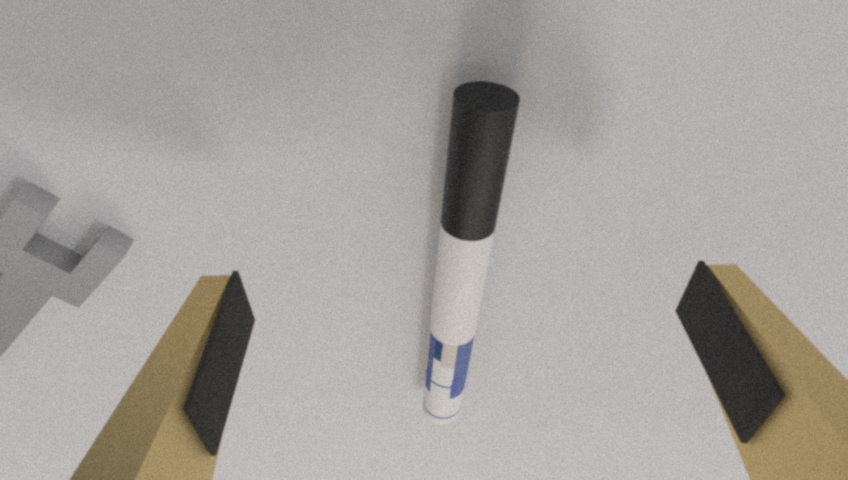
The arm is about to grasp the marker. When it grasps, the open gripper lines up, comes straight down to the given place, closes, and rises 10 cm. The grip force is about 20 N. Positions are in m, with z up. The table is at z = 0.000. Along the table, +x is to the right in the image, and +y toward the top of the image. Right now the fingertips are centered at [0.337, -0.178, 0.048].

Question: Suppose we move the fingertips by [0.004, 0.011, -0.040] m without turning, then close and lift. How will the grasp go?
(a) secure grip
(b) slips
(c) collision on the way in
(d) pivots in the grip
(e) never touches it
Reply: a

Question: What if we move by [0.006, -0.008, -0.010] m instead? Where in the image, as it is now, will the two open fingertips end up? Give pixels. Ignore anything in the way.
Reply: [287, 287] and [681, 278]

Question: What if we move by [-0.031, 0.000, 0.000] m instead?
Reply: [101, 297] and [541, 288]

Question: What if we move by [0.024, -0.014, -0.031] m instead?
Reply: [371, 246] and [710, 239]

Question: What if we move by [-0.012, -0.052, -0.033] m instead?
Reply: [270, 328] and [558, 321]

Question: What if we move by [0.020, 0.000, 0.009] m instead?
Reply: [338, 326] and [801, 315]

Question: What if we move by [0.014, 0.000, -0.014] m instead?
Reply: [321, 251] and [720, 242]
